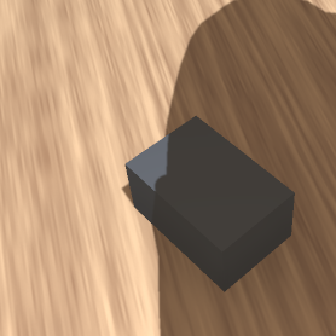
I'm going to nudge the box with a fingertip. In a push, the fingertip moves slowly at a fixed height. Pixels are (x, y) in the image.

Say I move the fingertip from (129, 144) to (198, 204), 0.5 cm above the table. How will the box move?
It slides along with almost no turn.
